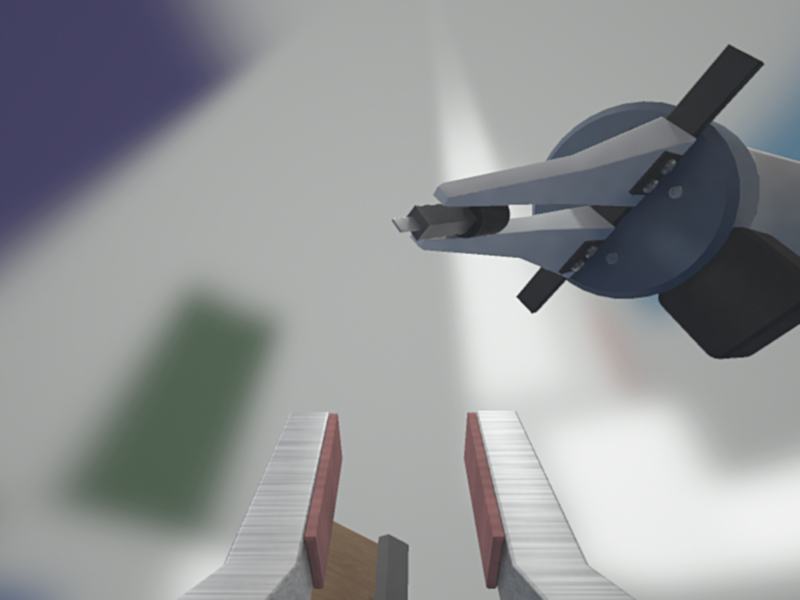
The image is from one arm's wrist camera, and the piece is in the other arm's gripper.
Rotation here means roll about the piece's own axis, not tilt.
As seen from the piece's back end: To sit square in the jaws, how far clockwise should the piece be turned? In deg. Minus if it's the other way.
+9
